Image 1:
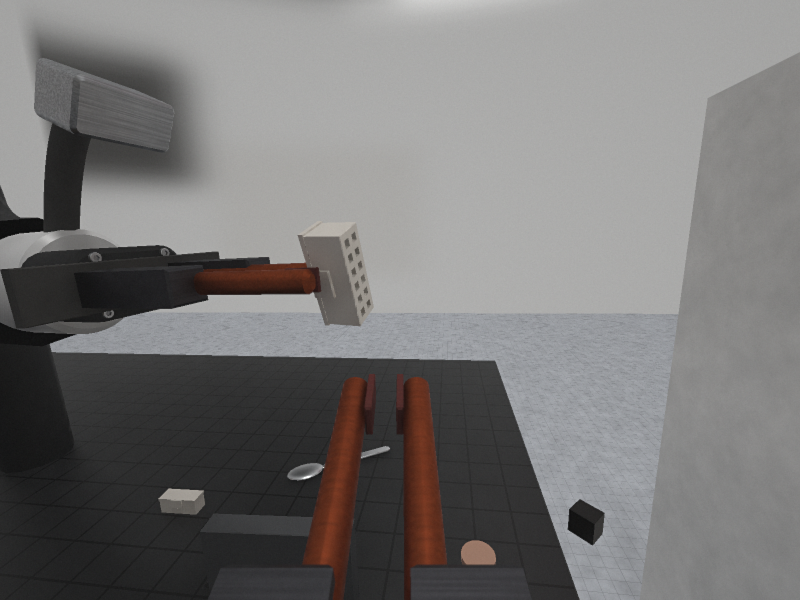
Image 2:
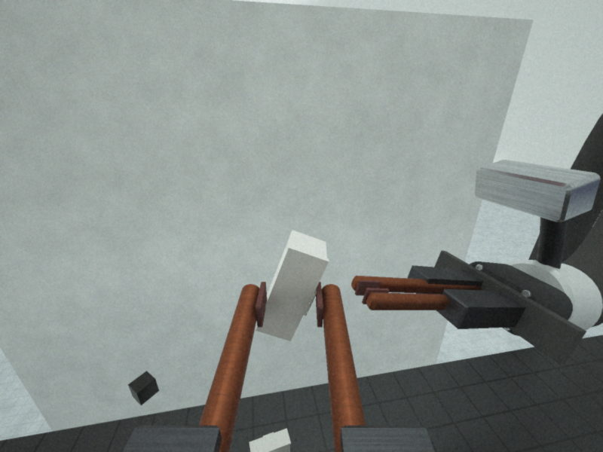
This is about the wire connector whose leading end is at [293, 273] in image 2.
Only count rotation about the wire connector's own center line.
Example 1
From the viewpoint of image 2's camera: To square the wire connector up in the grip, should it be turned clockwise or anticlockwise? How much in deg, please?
Anticlockwise, 20°
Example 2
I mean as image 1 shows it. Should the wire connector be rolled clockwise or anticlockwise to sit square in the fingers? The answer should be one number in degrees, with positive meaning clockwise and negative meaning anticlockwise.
20
